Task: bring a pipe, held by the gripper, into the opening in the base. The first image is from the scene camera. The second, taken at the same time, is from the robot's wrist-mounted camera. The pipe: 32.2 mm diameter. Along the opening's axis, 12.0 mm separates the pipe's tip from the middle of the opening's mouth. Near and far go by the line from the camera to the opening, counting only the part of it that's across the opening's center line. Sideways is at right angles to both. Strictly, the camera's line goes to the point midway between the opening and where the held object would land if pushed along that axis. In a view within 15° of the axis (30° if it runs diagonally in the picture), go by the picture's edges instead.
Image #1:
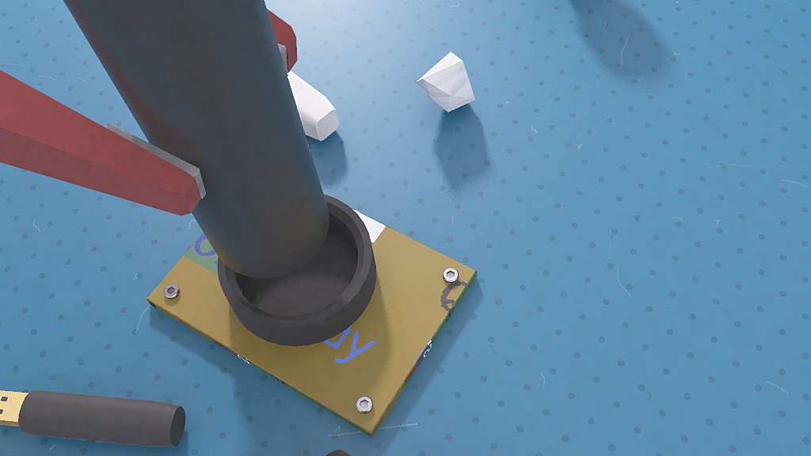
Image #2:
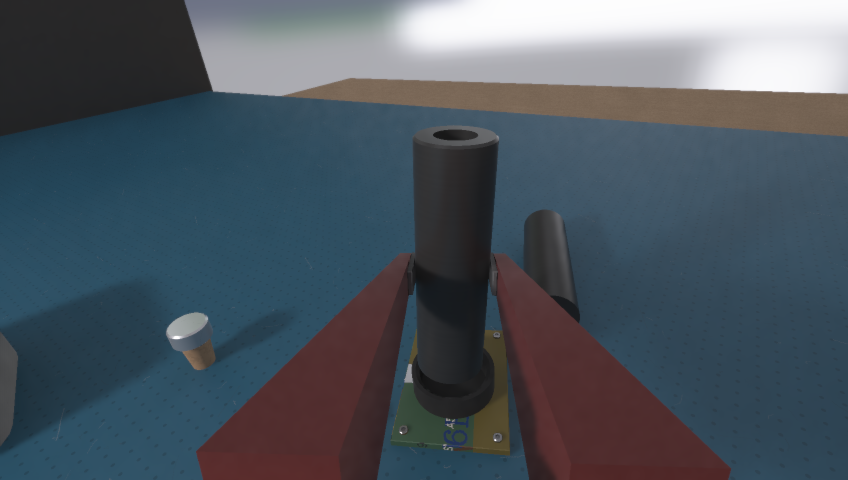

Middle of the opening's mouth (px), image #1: (294, 256)
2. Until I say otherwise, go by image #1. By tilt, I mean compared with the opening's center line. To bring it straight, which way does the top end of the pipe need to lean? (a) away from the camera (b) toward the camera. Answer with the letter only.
a
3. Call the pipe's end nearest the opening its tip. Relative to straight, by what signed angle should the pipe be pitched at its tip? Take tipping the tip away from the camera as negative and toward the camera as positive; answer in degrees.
+4.2°
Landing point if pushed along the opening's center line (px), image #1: (278, 246)
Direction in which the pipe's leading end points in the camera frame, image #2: [0.01, 0.89, 0.46]
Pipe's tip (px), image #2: (449, 358)
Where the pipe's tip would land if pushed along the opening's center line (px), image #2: (451, 375)
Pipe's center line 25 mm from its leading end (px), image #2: (450, 318)
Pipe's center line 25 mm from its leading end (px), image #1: (248, 176)
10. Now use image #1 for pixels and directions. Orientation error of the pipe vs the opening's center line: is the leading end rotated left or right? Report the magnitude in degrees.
1.5° right
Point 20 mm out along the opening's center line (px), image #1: (280, 217)
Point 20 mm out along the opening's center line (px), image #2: (450, 338)
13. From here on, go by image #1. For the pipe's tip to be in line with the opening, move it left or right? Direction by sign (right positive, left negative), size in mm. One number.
3
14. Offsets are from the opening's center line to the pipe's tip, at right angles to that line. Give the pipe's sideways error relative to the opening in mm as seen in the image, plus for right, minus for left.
-3 mm
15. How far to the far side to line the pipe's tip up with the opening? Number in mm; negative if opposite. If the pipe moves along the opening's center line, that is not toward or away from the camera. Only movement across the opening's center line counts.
-5
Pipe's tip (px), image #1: (269, 223)
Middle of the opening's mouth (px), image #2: (452, 367)
